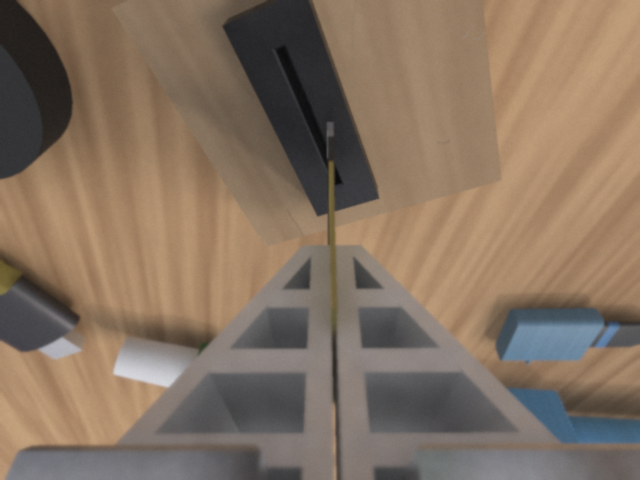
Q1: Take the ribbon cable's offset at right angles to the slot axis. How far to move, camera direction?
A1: 10 mm toward the camera.
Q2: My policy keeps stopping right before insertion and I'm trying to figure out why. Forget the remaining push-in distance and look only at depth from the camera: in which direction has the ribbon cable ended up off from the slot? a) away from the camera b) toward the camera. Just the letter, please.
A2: a
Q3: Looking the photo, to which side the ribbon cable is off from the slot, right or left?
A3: Right
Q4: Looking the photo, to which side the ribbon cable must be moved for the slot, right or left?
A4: Left
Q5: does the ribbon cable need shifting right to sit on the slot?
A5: no
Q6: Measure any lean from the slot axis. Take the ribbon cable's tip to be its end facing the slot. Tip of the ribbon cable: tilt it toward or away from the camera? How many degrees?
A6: Away, 5.8°
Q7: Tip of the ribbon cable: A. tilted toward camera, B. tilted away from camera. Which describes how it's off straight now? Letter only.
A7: A
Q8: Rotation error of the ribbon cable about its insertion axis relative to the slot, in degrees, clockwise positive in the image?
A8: +20.5
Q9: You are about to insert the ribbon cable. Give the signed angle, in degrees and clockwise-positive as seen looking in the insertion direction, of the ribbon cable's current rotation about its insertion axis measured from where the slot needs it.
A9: +20.5°
